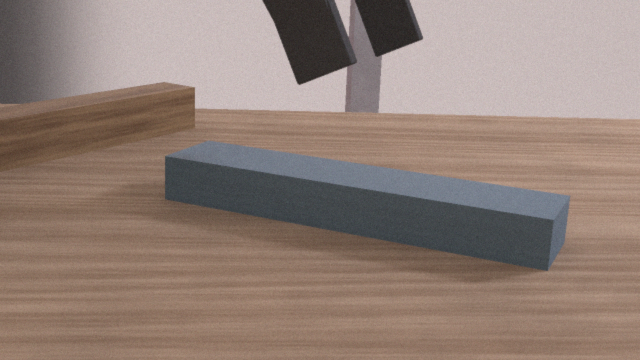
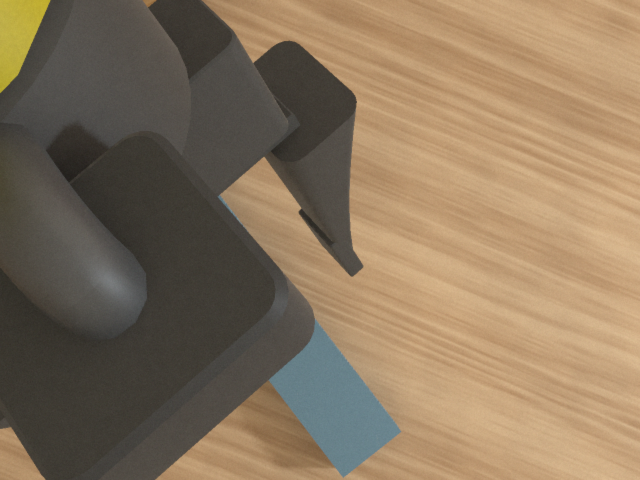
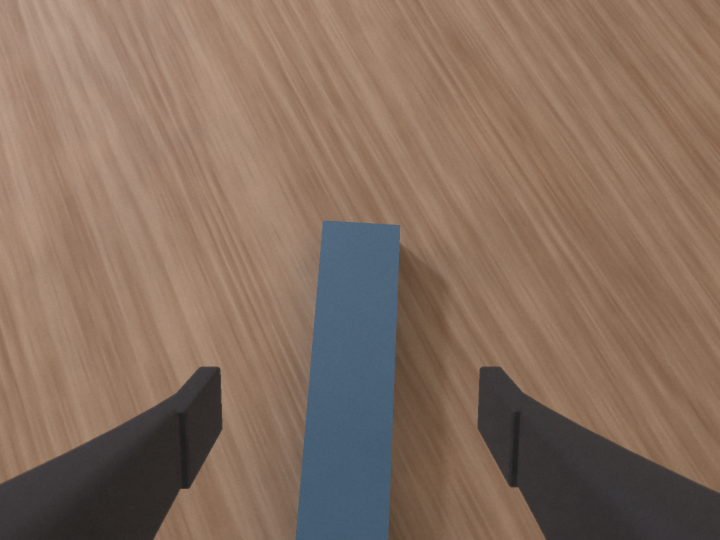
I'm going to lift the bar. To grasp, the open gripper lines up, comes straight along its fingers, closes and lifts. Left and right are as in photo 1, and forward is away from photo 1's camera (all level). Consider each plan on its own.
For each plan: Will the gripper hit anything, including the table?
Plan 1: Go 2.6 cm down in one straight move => No.
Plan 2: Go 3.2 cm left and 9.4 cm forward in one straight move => No.
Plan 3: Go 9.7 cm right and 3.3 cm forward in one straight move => No.
